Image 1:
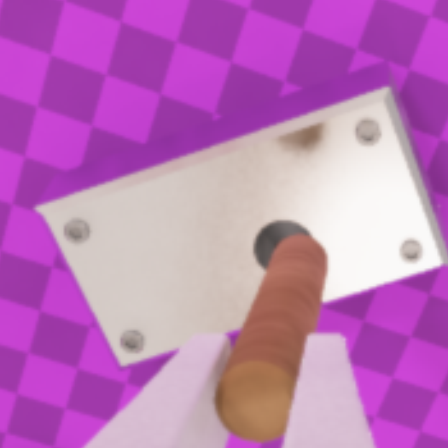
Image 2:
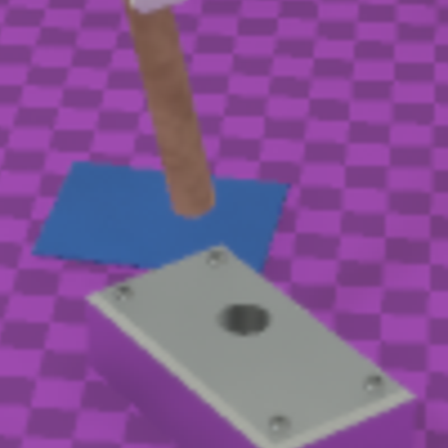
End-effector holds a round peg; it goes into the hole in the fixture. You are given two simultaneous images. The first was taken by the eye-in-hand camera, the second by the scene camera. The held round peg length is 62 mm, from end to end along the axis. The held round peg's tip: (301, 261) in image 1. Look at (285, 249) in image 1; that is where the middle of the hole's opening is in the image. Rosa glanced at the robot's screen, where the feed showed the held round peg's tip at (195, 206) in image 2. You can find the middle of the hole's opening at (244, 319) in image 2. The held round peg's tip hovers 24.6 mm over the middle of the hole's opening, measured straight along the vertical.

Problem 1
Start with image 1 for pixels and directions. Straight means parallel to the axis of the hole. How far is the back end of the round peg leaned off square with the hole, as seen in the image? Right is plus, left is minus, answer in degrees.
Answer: -3°

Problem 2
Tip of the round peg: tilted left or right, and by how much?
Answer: Right by 3°

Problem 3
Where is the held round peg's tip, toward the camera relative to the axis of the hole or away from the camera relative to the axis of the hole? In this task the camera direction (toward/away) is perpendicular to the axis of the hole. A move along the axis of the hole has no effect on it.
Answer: toward

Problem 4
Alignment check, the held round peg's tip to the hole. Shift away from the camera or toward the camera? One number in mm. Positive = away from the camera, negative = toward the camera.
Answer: 9.2

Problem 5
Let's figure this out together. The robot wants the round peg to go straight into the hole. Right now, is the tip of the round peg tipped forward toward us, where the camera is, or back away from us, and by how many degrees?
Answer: Back away from us, 11 degrees.
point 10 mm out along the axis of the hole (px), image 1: (281, 274)
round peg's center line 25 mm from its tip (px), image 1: (287, 305)
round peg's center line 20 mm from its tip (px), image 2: (174, 120)
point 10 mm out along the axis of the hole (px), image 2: (245, 275)
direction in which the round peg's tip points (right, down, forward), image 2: [0.21, 0.79, 0.58]
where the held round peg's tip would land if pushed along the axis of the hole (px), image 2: (194, 314)
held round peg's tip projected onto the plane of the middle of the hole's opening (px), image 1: (308, 199)

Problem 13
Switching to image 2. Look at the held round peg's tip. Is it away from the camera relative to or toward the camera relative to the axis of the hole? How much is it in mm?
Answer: 1.4 mm away

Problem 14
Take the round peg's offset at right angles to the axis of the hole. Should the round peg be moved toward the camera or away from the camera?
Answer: toward the camera
